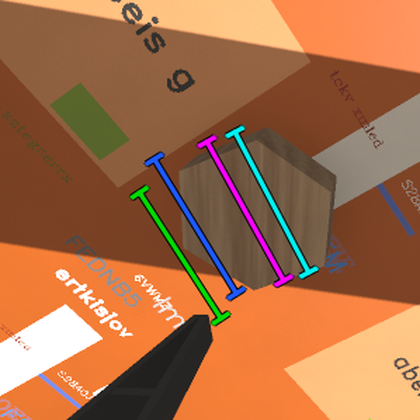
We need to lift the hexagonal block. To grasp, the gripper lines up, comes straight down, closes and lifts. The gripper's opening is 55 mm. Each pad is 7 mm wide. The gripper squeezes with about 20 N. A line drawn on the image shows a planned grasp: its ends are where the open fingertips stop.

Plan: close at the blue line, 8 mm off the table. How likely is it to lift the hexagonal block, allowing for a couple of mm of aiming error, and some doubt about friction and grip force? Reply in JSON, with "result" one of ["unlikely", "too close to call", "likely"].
{"result": "unlikely"}
